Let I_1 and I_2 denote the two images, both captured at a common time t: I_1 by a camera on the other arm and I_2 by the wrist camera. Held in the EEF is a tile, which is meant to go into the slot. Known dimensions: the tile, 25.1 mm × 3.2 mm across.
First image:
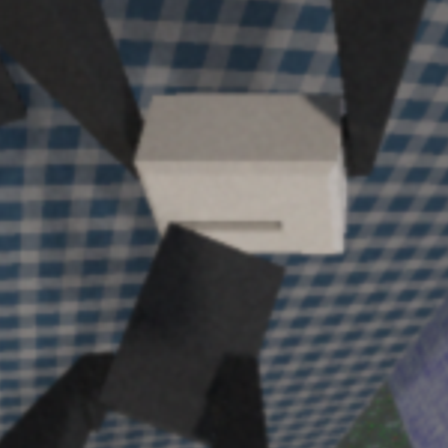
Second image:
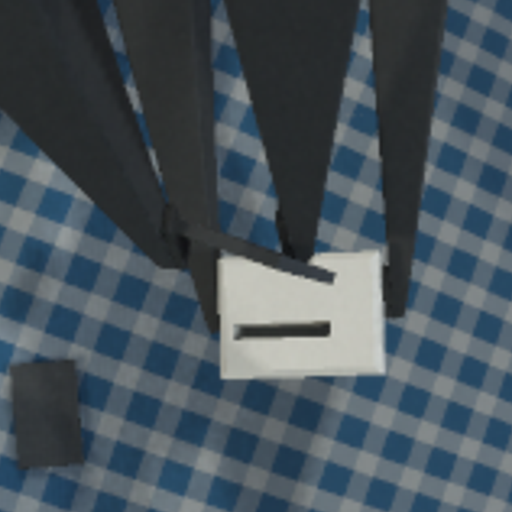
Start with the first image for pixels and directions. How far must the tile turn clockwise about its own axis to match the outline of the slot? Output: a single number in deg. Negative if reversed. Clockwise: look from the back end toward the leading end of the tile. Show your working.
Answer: Across its leading end, its midline runs from [168, 224] to [284, 270]
Matched to the slot, that would run from [168, 237] to [286, 258]
So it's rolled about 23° clockwise
So: -23
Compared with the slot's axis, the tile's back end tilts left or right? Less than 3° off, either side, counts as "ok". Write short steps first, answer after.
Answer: Leading end at [226, 247]
30 mm back along its center line: [178, 382]
If it were straight, that would be at [207, 385]
The difference has a component of 29.0 px left
At about 5.48 px/mm, that's 29.0 / 5.48 = 5.3 mm
Its back end leans asin(5.3 / 30) = 10° that way, so its leading end points right
So: Left
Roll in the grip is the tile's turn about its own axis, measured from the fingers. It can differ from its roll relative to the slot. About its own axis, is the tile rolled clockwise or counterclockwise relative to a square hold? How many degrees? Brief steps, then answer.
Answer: Across its leading end, its midline runs from [168, 224] to [284, 270]
Square in the fingers, that would run from [168, 237] to [286, 258]
So it's rolled about 23° clockwise
So: Clockwise, 23°
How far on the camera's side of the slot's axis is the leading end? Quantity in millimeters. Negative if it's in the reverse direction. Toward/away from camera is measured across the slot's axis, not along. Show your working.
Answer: Leading end at [226, 247], slot at [225, 226]
Gap along the axis ≈ 16.8 mm
Pushed straight in, it lands at [237, 181]
Its miss has a component of 45.3 px towards the camera
Scale that way ≈ 2.75 px/mm
Offset = 45.3 / 2.75 = 16.5 mm
So: 16.5
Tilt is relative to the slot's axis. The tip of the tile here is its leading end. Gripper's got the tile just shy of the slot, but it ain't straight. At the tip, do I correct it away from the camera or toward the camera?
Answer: Away
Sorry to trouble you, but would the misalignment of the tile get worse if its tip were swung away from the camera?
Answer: No
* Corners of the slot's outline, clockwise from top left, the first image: [169, 220], [281, 221], [283, 231], [172, 230]
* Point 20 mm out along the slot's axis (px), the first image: [214, 301]
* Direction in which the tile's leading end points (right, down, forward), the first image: [0.18, -0.84, 0.50]
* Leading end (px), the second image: [288, 262]
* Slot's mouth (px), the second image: [281, 330]
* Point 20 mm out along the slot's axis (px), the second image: [268, 326]
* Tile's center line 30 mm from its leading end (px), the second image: [242, 248]
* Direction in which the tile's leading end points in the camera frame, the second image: [0.21, -0.05, 0.98]
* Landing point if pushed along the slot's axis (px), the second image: [298, 270]
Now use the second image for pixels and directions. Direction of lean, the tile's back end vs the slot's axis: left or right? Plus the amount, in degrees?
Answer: Left, 11°
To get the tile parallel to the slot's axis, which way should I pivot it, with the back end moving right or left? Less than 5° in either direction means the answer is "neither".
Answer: Right
